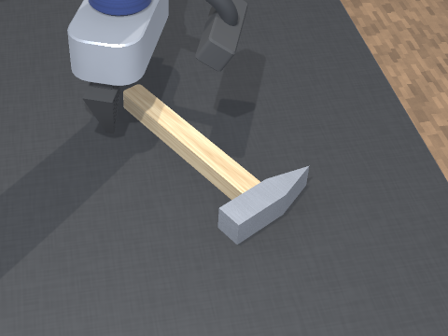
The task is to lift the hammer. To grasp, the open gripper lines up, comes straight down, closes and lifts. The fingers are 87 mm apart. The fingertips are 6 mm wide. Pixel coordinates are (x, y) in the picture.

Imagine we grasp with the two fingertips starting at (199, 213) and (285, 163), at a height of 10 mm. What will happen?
It's held firmly, and lifts cleanly.
